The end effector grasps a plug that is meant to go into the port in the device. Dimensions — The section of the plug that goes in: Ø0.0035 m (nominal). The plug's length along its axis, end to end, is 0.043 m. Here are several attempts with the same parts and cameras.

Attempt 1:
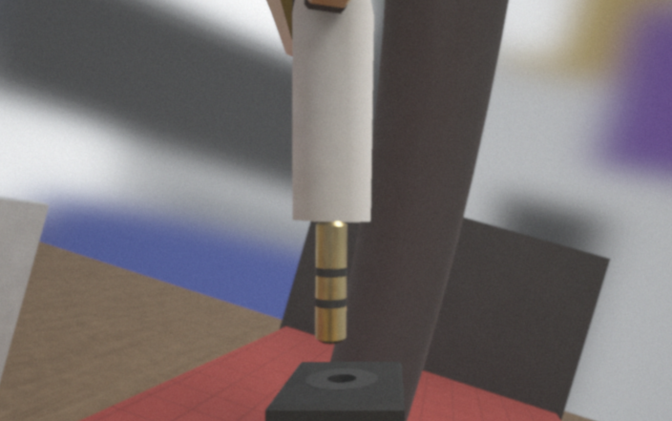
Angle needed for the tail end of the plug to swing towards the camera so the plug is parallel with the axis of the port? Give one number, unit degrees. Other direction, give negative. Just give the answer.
-4
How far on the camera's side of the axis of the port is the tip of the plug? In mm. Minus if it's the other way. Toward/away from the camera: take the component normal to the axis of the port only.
4
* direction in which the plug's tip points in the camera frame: [-0.02, 1.00, 0.09]

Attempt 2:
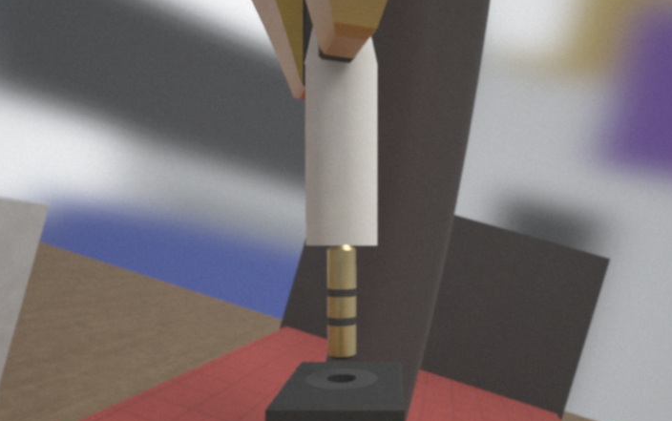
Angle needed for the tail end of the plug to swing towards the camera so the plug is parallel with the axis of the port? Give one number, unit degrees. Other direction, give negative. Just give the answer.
0
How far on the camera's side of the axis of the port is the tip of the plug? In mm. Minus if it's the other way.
0
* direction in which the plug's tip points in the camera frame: [0.00, 1.00, 0.02]
